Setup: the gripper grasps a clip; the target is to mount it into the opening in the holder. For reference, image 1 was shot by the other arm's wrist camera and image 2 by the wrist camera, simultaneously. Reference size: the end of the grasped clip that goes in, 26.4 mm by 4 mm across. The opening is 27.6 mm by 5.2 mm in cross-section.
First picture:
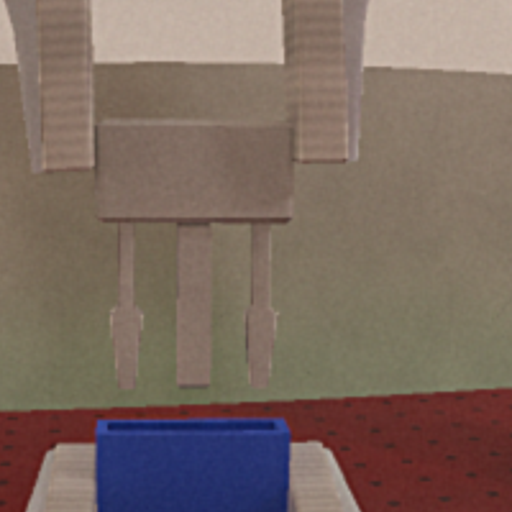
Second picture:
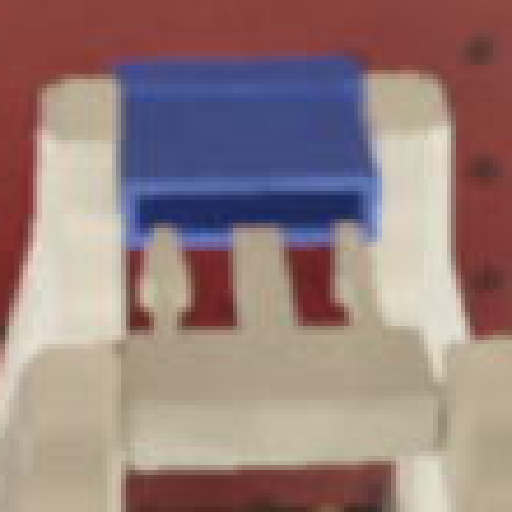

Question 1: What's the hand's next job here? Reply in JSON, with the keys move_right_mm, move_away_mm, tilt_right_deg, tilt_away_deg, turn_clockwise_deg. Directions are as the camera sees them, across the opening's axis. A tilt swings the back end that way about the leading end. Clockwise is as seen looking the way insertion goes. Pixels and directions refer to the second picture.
{"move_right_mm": 0.1, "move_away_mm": -0.5, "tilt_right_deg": 0, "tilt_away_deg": 0, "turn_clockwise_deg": 0}
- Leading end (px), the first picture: (192, 385)
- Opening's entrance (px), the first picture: (192, 426)
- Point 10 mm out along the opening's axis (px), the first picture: (192, 366)
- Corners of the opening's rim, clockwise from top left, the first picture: (107, 422), (274, 421), (279, 430), (106, 431)
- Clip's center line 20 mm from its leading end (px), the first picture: (193, 260)
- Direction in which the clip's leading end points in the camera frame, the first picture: [0.00, 0.99, 0.16]
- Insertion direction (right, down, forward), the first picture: [0.00, 0.99, 0.16]
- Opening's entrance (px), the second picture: (250, 212)
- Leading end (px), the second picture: (254, 241)
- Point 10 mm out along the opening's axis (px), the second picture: (256, 249)
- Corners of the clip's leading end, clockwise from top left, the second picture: (150, 228), (358, 223), (356, 254), (151, 260)
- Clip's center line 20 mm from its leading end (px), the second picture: (268, 326)
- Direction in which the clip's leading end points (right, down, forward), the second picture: [-0.06, -0.36, 0.93]
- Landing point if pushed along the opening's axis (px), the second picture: (250, 216)
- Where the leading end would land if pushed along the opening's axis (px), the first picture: (192, 427)
